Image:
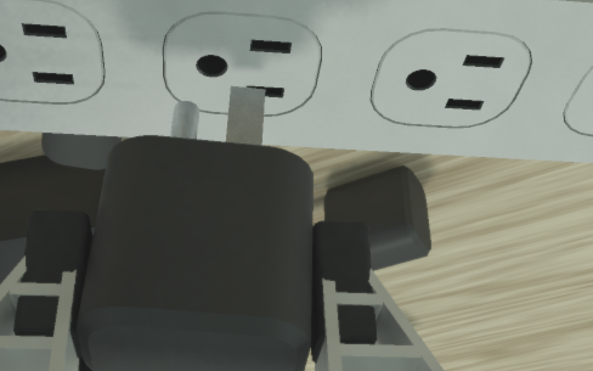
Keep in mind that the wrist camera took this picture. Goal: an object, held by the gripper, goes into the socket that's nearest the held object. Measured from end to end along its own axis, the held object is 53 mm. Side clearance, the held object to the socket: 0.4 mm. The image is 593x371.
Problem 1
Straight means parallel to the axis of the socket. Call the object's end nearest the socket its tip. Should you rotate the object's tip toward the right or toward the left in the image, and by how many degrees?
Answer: Toward the left, 3°
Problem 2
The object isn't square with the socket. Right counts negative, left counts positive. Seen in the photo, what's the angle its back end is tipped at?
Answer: 3°
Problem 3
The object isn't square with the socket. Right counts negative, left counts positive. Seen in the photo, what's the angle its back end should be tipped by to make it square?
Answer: -3°
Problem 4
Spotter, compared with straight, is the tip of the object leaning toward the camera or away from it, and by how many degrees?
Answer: Away from the camera, 4°
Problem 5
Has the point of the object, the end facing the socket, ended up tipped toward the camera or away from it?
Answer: Away from it
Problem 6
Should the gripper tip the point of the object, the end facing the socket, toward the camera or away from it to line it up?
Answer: Toward the camera
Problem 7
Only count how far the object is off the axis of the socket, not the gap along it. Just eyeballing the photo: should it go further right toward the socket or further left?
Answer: It should go further right.
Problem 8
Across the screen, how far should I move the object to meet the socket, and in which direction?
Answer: 4 mm to the right
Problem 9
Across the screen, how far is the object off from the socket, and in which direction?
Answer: 4 mm to the left
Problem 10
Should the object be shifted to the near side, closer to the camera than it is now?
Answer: No
